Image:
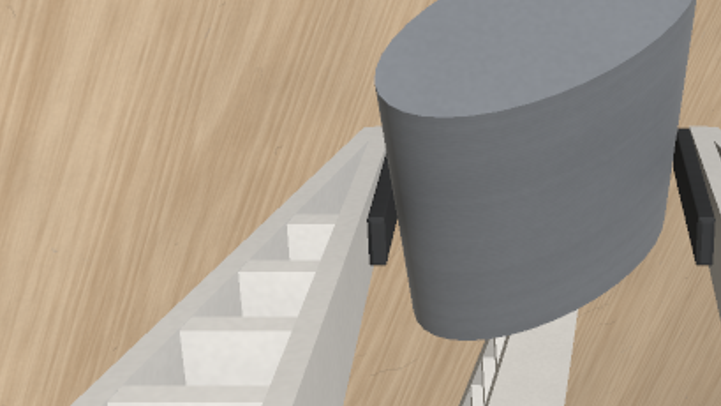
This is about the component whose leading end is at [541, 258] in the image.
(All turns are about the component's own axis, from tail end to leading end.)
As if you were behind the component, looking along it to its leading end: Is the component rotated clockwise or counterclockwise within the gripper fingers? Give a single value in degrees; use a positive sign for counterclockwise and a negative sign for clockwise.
30
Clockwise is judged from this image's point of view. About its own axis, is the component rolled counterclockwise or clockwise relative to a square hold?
Counterclockwise
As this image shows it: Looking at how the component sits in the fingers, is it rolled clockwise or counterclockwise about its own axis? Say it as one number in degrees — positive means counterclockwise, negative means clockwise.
30
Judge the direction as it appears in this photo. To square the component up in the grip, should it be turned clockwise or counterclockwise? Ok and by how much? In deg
30° clockwise
